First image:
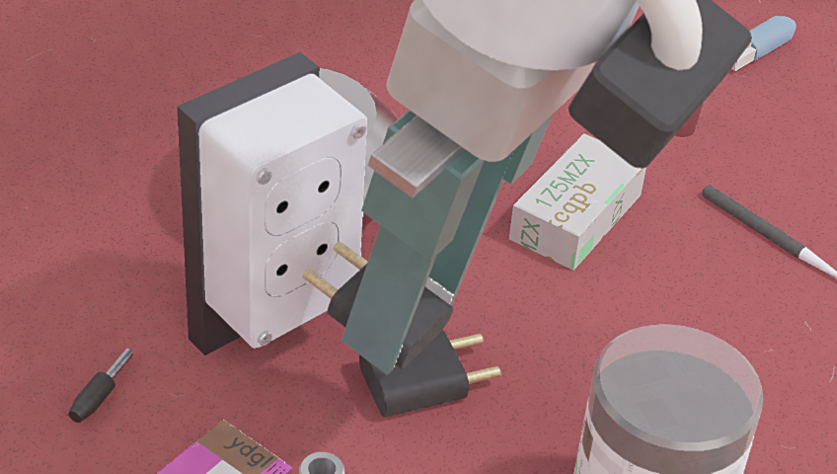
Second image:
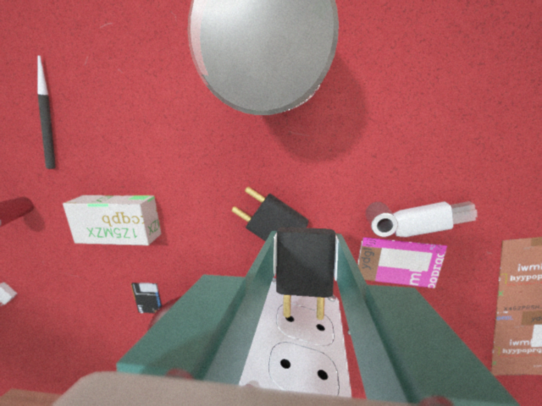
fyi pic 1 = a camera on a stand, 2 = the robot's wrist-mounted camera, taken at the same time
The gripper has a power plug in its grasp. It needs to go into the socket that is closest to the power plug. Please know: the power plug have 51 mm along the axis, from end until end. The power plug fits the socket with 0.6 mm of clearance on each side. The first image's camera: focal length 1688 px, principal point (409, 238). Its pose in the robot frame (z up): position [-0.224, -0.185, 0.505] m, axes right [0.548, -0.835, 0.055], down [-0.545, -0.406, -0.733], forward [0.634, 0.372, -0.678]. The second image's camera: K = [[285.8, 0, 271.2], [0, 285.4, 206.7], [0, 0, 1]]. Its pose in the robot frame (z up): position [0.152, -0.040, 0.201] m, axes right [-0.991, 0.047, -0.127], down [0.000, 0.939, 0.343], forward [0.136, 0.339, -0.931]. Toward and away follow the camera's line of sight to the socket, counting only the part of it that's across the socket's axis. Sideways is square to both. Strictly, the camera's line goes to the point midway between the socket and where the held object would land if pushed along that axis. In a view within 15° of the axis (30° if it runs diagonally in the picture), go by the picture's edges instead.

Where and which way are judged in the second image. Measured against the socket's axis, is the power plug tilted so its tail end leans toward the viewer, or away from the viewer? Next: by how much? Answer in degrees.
9° away
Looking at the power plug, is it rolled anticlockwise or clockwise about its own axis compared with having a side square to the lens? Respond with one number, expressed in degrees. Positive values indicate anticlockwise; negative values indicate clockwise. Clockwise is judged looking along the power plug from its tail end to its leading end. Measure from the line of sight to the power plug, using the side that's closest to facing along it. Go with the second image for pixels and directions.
0
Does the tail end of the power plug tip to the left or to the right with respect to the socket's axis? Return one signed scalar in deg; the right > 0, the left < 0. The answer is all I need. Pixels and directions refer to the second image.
-17
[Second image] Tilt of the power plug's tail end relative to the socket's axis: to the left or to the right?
left
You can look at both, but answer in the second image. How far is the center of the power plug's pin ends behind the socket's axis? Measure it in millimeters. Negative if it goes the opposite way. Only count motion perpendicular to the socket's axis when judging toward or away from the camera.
-4.9
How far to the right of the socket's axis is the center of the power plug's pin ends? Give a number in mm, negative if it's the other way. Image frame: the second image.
-2.1
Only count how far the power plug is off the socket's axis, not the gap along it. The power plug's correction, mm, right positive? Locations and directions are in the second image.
2.1 mm
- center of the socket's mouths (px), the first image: (302, 259)
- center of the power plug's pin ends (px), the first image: (320, 258)
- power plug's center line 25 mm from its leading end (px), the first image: (372, 297)
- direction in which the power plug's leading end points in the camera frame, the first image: [-0.78, -0.57, 0.24]
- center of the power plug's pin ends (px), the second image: (303, 317)
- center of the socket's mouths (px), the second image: (305, 323)
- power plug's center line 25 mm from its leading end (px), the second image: (304, 275)
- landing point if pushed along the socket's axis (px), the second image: (299, 326)
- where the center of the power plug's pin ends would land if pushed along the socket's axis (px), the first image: (308, 248)
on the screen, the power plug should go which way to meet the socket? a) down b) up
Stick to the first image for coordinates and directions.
a
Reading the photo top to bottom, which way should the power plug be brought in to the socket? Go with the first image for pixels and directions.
Toward the bottom
